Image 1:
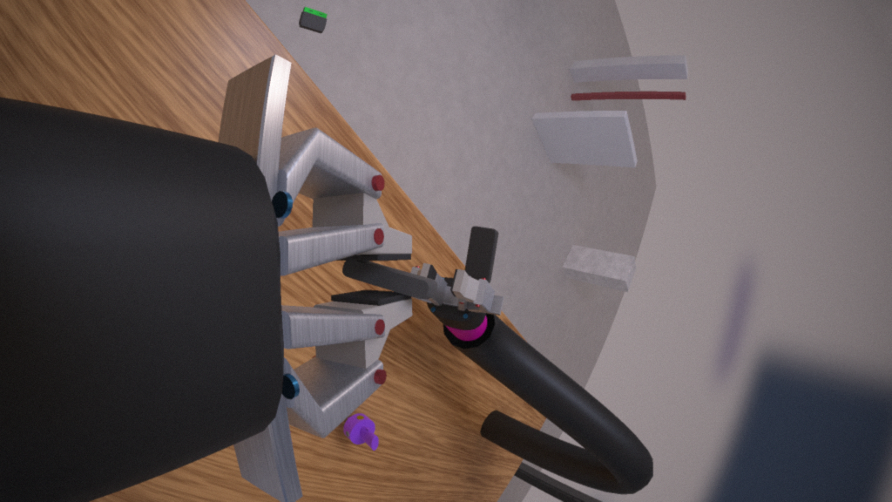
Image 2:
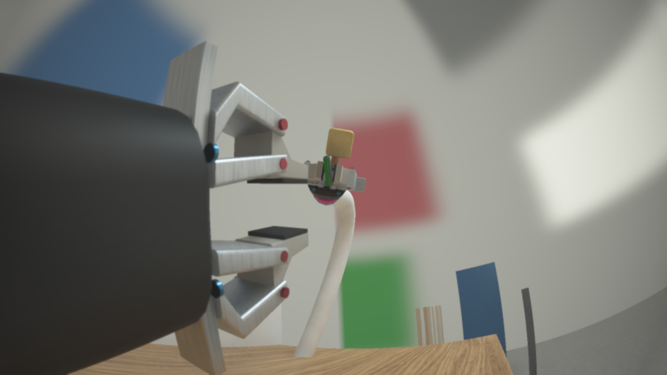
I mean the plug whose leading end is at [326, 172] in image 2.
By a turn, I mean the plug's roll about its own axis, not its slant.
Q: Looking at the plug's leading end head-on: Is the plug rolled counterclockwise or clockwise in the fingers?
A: Counterclockwise
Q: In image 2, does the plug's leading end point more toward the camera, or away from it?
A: Toward
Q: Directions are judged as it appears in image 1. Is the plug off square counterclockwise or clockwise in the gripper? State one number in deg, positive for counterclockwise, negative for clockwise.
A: -15
